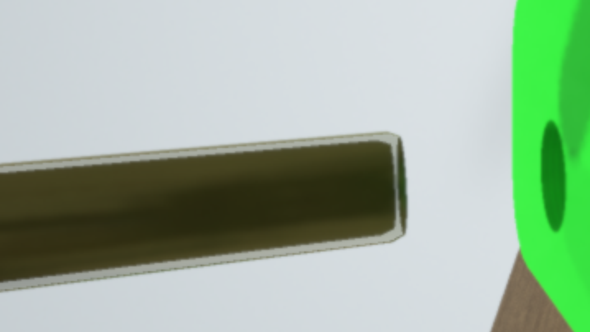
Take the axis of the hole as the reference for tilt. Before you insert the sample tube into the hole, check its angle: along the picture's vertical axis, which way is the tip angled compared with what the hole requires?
Up
